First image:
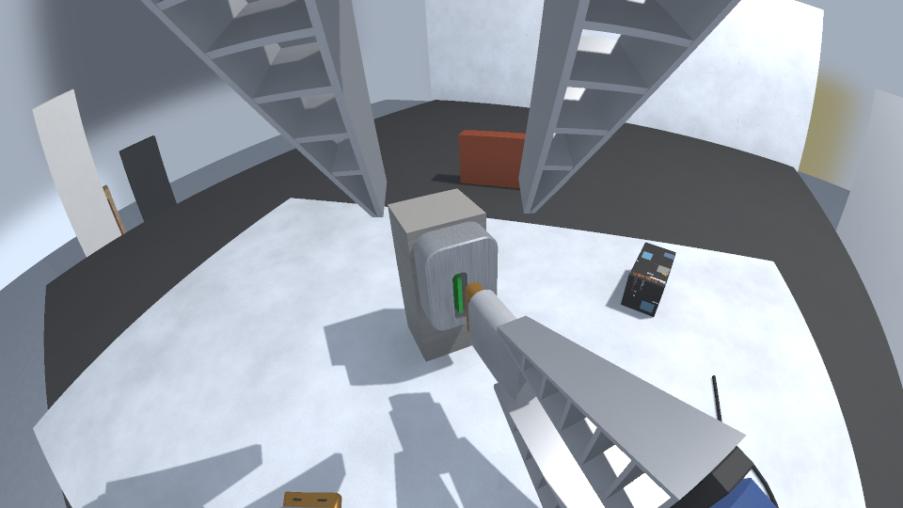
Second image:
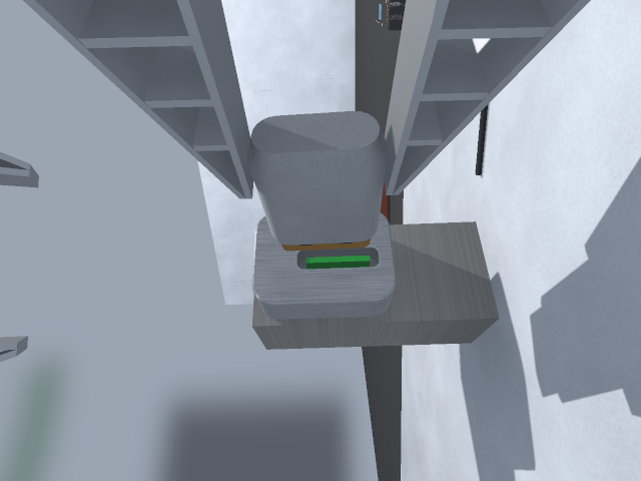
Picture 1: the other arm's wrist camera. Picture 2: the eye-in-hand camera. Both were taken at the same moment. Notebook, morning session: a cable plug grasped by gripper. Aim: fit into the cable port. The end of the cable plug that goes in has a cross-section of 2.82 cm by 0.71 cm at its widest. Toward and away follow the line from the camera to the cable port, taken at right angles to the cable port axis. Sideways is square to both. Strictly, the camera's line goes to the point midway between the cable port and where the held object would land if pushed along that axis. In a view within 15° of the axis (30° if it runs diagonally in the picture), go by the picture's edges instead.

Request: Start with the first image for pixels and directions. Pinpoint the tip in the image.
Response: x=472, y=307
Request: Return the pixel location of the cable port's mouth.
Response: x=460, y=296
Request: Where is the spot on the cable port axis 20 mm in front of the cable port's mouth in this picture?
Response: x=479, y=322
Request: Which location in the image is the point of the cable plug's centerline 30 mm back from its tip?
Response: x=506, y=350
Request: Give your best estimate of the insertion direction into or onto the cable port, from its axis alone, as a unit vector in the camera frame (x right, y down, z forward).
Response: [-0.40, -0.49, 0.77]
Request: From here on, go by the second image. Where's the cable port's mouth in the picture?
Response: x=337, y=258
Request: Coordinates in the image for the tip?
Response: x=325, y=239
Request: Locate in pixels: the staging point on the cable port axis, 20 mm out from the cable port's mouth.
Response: x=337, y=229
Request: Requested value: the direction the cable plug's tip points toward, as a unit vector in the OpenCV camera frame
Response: [0.06, 0.49, 0.87]
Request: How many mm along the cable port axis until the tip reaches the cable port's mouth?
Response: 14 mm
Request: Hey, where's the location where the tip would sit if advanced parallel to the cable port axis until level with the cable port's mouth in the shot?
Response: x=326, y=258
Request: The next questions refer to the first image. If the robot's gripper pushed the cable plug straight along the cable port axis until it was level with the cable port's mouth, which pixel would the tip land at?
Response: x=460, y=290
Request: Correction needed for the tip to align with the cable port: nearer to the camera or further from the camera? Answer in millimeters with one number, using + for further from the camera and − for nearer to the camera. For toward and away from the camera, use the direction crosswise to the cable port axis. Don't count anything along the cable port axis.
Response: 4
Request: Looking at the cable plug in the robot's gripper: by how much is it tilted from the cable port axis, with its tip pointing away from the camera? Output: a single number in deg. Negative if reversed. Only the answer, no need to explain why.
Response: 1
